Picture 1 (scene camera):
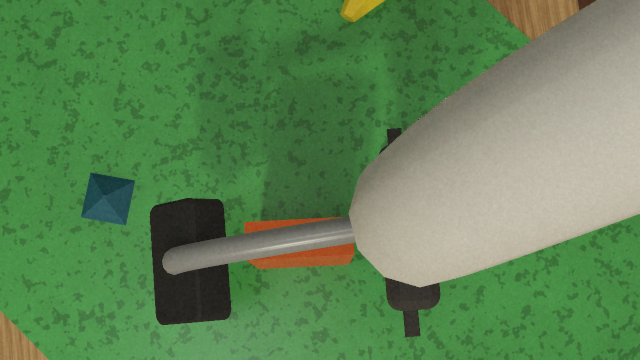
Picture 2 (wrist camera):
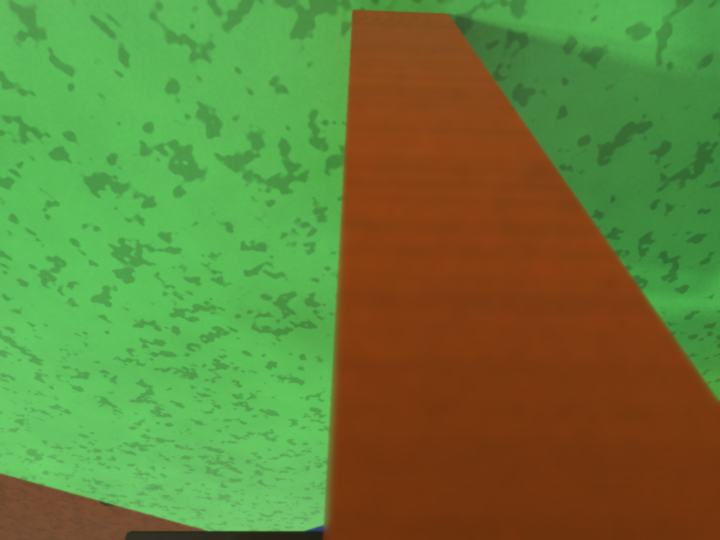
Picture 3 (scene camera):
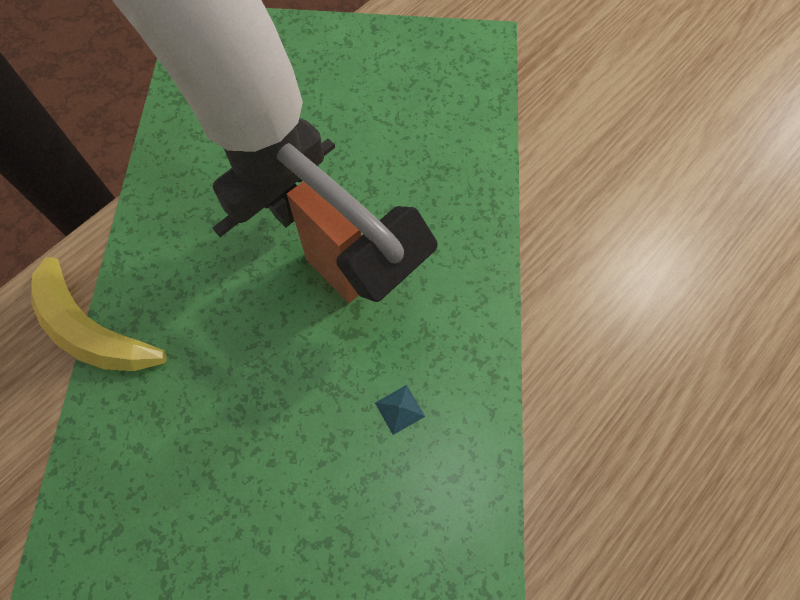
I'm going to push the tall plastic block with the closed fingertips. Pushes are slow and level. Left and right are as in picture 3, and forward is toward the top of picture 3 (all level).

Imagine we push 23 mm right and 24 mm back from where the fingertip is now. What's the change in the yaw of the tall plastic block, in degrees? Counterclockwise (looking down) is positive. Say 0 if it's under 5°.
0
